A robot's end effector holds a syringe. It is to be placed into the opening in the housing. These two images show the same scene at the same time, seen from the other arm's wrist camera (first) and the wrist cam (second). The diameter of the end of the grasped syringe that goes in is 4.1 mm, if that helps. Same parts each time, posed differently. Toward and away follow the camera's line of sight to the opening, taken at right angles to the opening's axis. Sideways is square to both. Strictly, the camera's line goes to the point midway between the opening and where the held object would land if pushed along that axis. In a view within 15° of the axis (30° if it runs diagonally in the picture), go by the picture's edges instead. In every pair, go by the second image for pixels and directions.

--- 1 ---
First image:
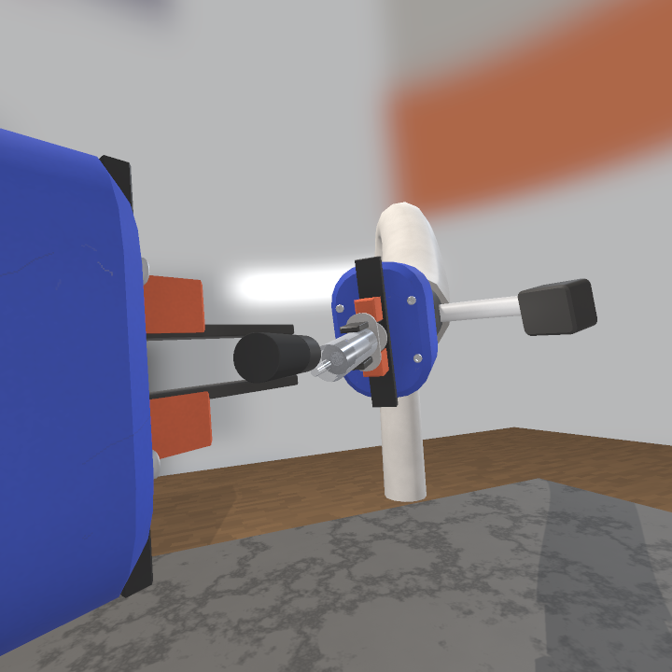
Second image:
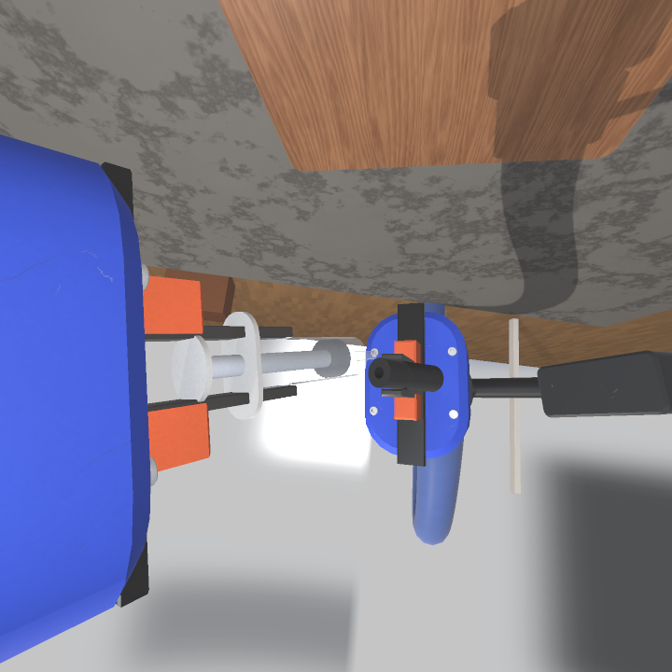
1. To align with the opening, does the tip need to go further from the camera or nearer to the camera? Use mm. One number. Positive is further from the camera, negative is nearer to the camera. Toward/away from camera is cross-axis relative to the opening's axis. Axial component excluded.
0.9

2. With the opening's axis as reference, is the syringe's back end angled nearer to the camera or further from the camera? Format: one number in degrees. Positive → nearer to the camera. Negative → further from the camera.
9

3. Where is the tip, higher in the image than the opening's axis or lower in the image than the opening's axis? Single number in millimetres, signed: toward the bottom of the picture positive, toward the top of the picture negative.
-7.1
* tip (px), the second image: (373, 354)
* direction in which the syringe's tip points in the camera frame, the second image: [0.67, 0.00, 0.74]

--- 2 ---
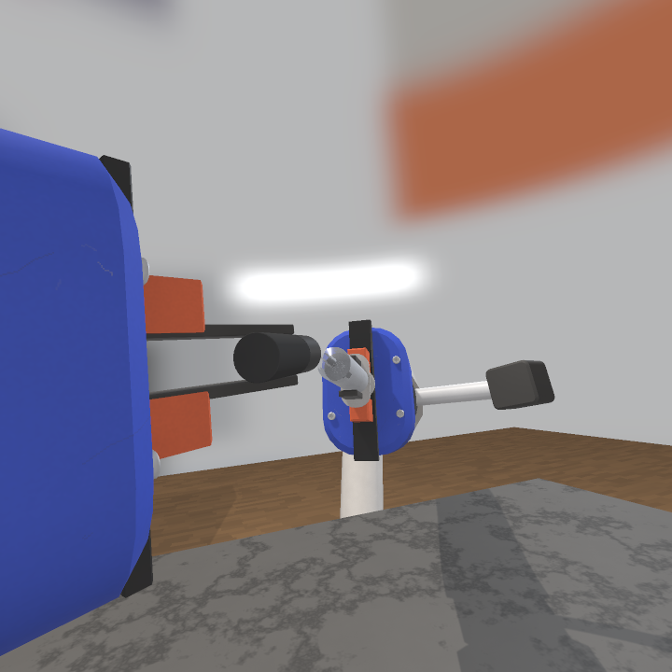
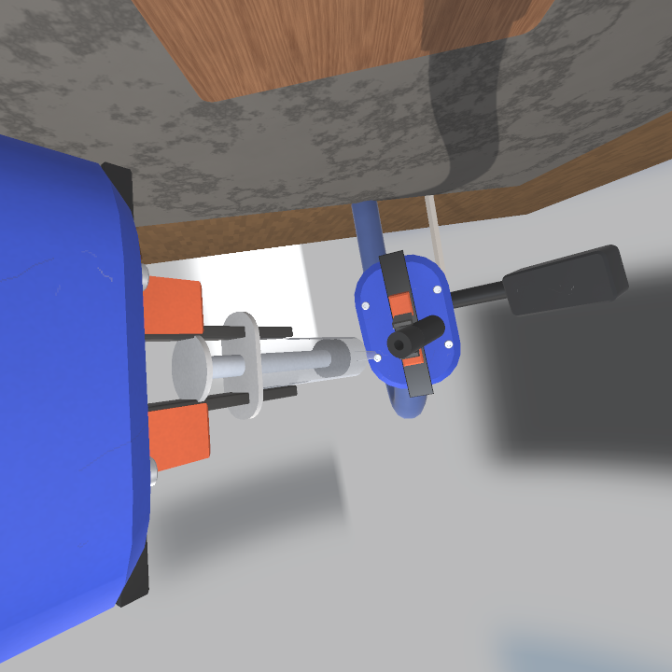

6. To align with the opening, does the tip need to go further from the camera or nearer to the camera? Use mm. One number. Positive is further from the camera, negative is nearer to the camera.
2.0

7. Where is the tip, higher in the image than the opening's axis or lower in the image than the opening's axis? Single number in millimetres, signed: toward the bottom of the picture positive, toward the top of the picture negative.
-1.4
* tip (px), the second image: (373, 354)
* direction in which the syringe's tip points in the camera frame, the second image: [0.67, 0.00, 0.74]
